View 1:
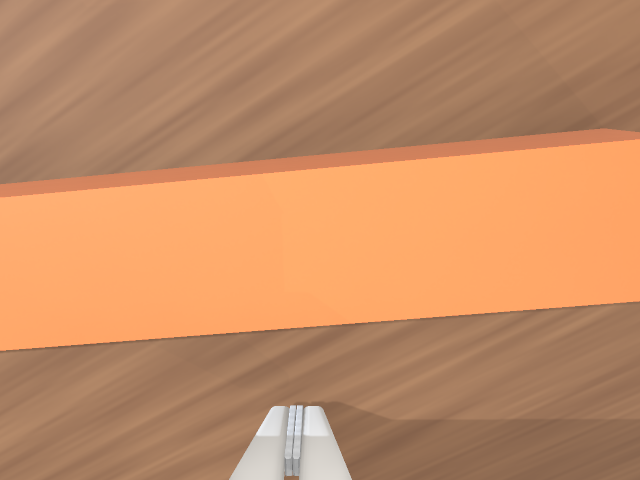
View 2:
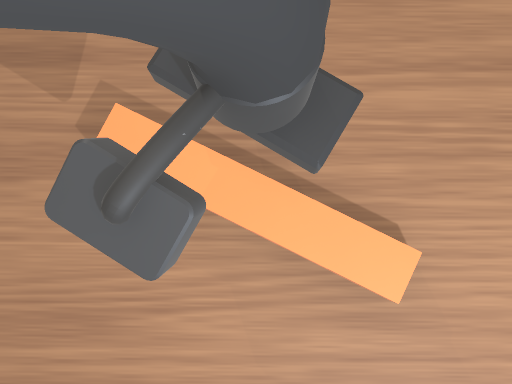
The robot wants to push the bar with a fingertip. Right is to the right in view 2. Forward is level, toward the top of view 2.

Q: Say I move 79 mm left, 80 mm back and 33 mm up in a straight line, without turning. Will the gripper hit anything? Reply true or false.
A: true
